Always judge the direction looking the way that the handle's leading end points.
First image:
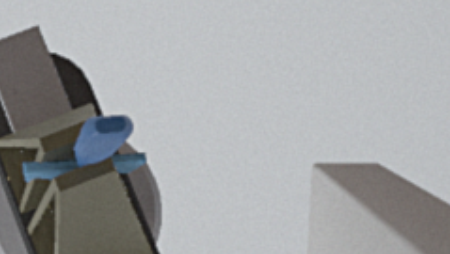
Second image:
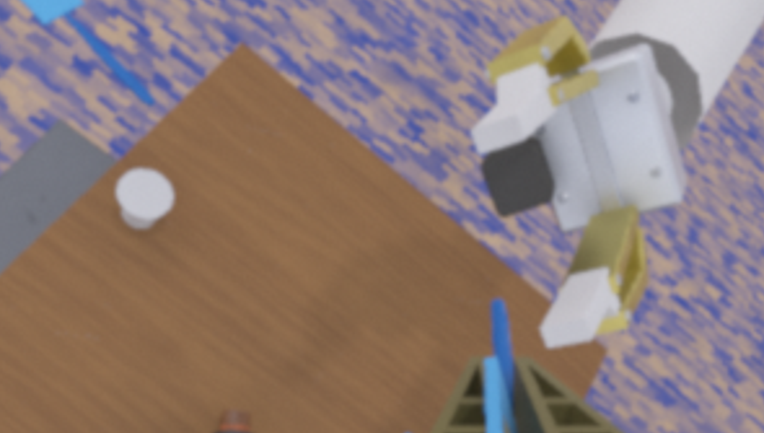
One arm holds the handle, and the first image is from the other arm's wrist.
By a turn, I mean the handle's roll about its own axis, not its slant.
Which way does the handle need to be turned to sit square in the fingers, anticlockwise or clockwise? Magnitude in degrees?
16° clockwise
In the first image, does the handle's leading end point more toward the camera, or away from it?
toward
